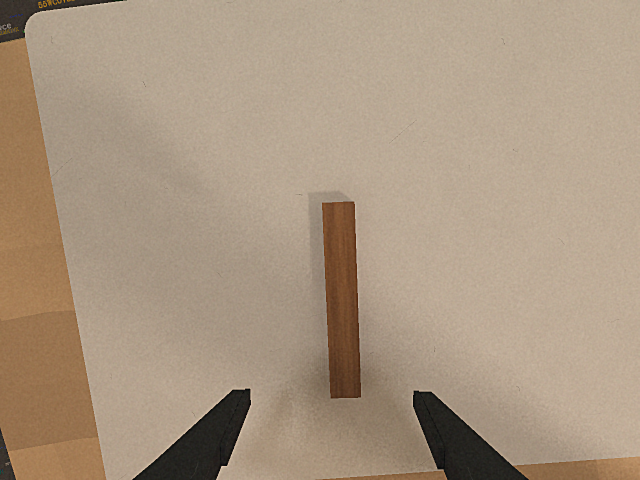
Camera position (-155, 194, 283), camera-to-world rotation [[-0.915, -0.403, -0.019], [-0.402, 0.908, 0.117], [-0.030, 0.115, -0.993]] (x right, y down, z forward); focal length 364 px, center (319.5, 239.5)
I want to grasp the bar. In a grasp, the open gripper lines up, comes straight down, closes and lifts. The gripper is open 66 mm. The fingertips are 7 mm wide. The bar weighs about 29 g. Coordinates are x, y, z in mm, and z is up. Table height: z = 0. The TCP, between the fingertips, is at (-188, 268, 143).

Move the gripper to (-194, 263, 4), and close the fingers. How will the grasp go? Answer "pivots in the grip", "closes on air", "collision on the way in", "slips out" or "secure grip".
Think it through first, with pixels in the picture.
Open fingertips: (298, 299) and (382, 299)
Their height above the table: 4 mm
Way in: clear.
The fingers overlap it by 9 mm from their tips.
Width at the pads: 23 mm
Once gripped, the pads press on it head-on.
Weight: about 29 g
Center of mass: (341, 300), 1 mm horizontally from the middle of where it's gripped
The pads can hold that.
Answer: secure grip
